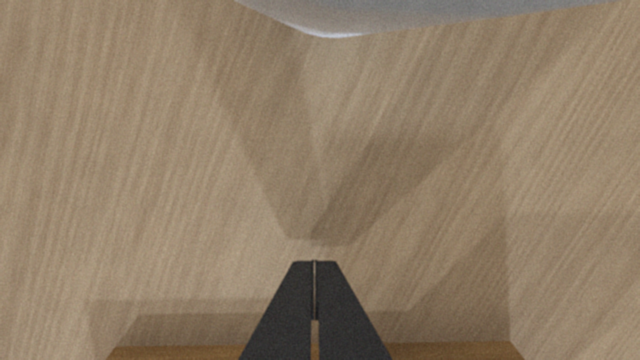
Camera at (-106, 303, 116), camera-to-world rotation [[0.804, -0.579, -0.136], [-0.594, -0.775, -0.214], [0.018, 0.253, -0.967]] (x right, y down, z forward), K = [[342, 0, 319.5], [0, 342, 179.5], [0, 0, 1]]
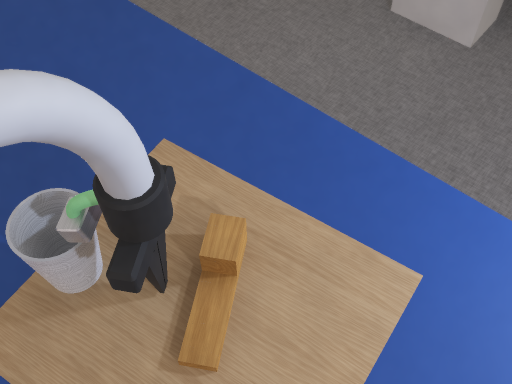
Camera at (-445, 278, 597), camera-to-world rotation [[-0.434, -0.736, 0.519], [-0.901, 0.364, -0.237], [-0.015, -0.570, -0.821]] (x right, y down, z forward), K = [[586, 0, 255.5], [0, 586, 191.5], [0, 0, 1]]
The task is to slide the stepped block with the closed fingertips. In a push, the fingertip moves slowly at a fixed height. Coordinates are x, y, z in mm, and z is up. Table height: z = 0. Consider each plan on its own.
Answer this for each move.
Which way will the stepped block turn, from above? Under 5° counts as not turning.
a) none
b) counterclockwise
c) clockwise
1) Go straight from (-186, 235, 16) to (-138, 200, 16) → c
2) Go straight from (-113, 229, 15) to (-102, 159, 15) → c
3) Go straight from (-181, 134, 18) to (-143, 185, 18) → b
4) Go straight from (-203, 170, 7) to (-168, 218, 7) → c
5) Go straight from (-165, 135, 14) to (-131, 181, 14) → b
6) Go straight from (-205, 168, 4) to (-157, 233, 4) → c
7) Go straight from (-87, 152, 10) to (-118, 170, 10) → a
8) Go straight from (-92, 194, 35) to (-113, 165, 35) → c
